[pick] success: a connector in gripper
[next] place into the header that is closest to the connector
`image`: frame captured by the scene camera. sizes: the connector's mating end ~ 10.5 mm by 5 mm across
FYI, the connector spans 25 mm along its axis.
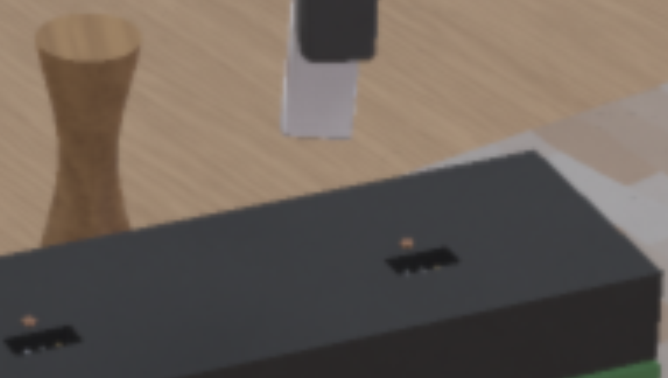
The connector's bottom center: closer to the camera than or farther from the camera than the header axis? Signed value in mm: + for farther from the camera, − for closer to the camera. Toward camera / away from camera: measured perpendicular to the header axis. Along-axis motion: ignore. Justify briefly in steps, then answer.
Bottom at (315, 134), header at (422, 261)
Gap along the axis ≈ 26.3 mm
Pushed straight in, it lands at (310, 286)
Its miss has a component of 29.0 px closer to the camera
Scale that way ≈ 3.24 px/mm
Offset = 29.0 / 3.24 = 9.0 mm
=> -9.0
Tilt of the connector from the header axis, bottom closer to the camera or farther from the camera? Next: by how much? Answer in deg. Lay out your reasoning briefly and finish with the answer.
If it were straight, the connector would be seen about 62° from end-on
It's seen about 73° from end-on
Its upper end leans 73 - 62 = 11° farther from the camera, so its bottom points closer to the camera
=> closer, 11°
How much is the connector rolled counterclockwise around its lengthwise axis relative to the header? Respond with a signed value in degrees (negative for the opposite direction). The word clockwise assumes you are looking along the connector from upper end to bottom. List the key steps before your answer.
Across its bottom, its midline runs from (280, 132) to (349, 136)
Matched to the header, that would run from (283, 135) to (346, 132)
So it's rolled about 20° clockwise
=> -20
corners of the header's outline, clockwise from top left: (383, 259), (446, 246), (462, 262), (398, 275)
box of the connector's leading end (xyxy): [279, 126, 351, 141]
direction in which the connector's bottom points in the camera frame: [-0.11, 0.95, 0.28]
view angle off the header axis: 60°
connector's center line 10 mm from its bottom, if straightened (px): (317, 74)
